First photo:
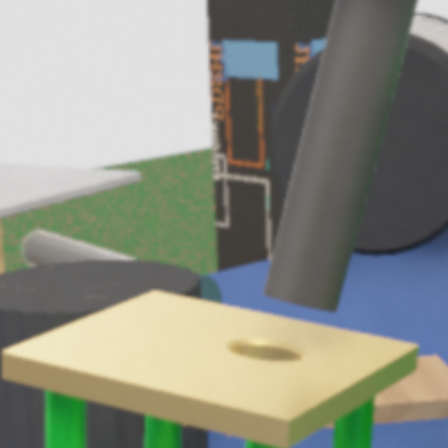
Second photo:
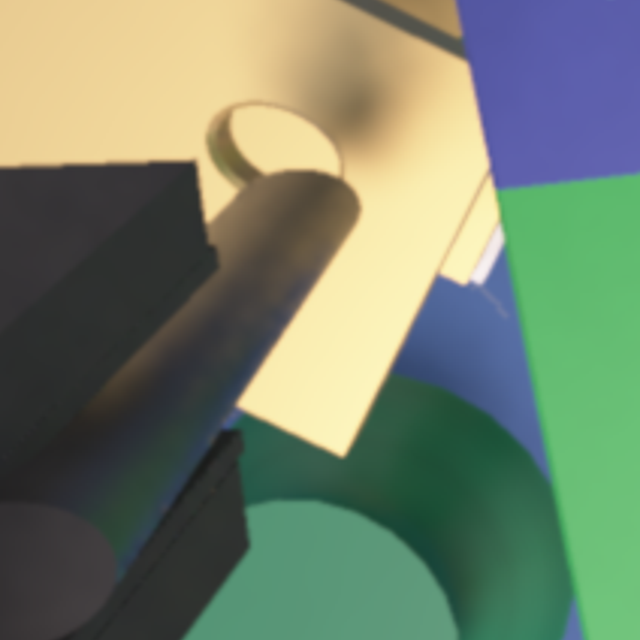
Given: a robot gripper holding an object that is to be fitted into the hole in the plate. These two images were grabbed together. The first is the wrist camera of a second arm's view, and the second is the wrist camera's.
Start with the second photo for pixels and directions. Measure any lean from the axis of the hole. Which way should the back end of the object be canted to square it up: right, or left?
It should be canted left.
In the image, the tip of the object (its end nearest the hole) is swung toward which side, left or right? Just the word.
left
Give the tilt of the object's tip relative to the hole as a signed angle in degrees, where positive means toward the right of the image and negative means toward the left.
-11°
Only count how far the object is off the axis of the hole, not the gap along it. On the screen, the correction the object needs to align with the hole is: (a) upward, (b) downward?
(a) upward
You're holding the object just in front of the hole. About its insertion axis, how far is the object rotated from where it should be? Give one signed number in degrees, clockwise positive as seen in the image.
-30°
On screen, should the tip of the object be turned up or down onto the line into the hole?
up
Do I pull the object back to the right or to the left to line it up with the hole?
left
